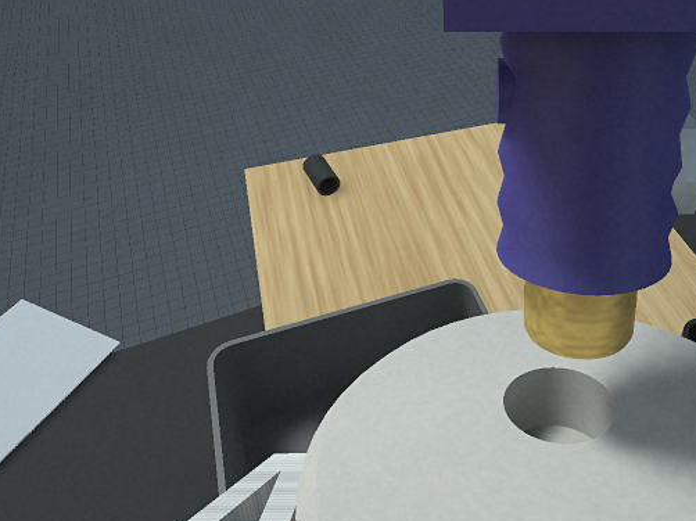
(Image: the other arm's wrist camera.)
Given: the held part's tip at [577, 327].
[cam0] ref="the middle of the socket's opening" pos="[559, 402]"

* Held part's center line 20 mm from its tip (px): [590, 134]
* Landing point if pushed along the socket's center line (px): [571, 422]
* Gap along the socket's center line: 11.8 mm
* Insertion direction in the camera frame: [0.00, 0.93, 0.36]
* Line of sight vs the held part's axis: 56.5°
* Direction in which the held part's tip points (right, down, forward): [0.00, 0.93, 0.36]
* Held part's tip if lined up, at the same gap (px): [564, 310]
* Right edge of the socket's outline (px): [615, 409]

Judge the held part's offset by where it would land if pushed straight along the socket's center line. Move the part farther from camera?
Yes

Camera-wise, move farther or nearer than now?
Farther
